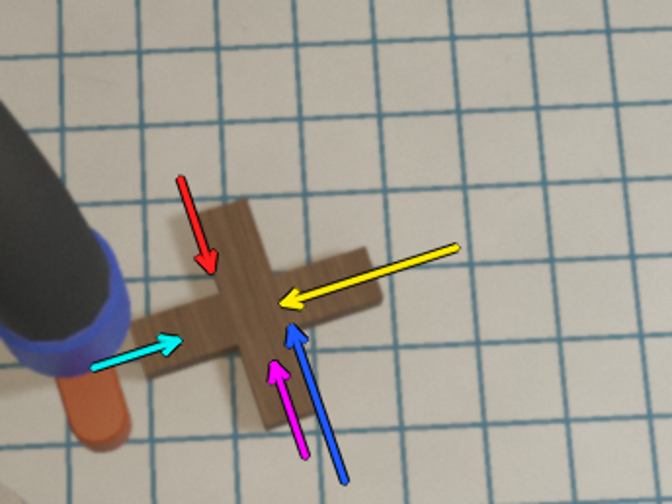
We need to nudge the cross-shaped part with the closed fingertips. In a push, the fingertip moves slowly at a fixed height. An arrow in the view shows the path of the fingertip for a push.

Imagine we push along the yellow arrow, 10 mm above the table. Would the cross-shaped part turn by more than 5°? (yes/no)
no

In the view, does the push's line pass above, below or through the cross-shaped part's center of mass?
Through it
